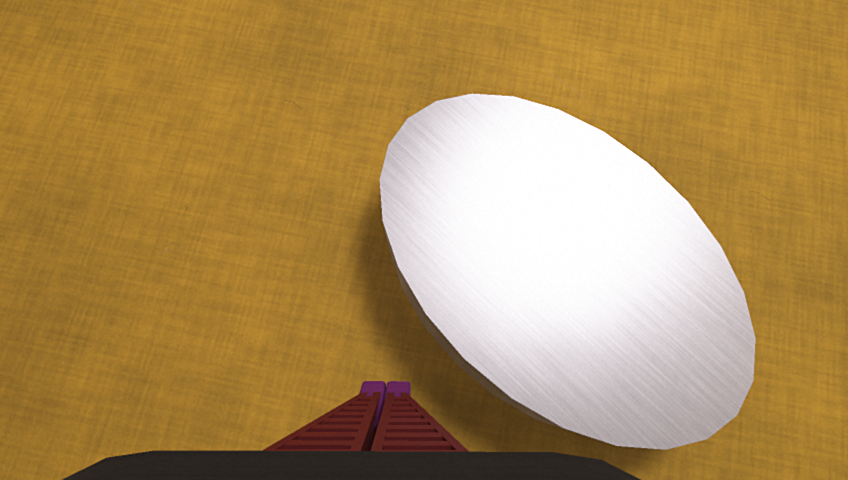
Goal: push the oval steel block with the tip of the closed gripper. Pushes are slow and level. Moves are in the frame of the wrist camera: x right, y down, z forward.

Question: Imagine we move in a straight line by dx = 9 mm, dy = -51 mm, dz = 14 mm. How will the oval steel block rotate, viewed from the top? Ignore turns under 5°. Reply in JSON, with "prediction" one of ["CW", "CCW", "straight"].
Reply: {"prediction": "CW"}
